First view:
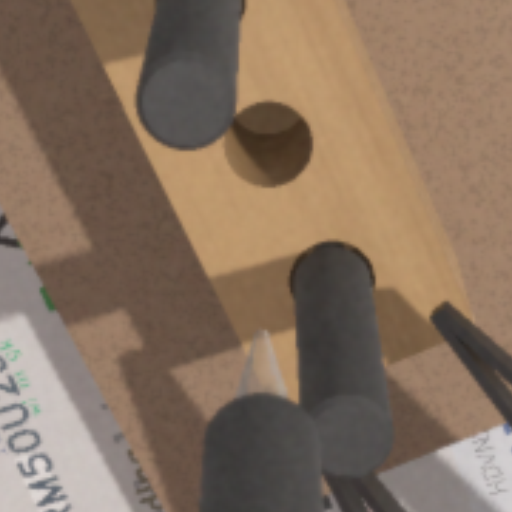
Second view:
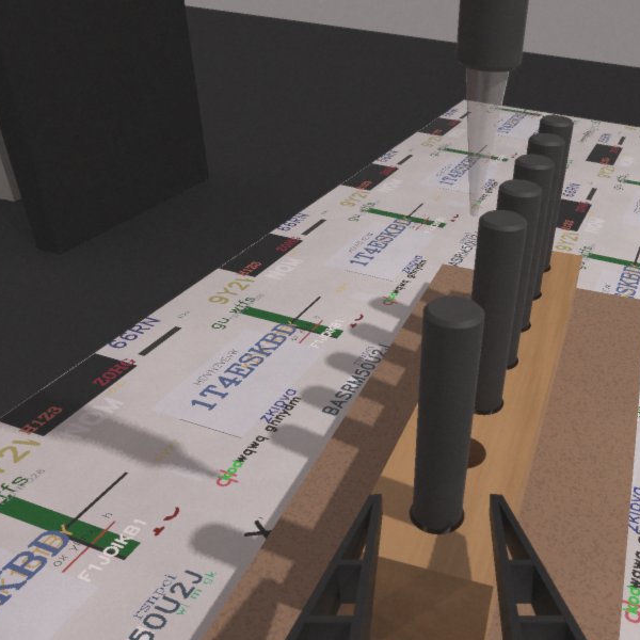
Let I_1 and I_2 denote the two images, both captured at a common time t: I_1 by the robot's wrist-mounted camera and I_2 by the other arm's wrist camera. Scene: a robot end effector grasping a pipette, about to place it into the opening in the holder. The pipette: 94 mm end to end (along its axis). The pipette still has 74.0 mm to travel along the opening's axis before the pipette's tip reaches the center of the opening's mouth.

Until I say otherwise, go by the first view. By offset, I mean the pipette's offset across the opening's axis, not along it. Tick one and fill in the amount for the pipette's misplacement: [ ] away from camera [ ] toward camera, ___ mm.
Away from camera, 3.5 mm

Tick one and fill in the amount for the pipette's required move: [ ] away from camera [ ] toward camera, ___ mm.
Toward camera, 3.5 mm

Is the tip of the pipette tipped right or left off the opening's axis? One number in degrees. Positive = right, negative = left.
0

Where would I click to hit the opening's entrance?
[268, 144]

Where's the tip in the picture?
[261, 335]

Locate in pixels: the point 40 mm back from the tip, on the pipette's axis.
[261, 475]

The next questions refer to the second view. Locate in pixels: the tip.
[473, 214]

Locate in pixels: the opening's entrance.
[461, 451]

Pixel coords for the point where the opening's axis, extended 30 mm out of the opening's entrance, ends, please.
[470, 368]

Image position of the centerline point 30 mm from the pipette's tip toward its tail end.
[487, 73]

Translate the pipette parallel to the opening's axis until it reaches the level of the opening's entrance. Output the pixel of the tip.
[450, 455]

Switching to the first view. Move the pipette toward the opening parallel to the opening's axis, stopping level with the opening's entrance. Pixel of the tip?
[261, 164]

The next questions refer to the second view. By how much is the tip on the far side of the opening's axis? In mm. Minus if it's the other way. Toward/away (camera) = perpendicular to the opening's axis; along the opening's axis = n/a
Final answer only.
-2.2

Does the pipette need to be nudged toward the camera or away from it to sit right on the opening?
Away from it
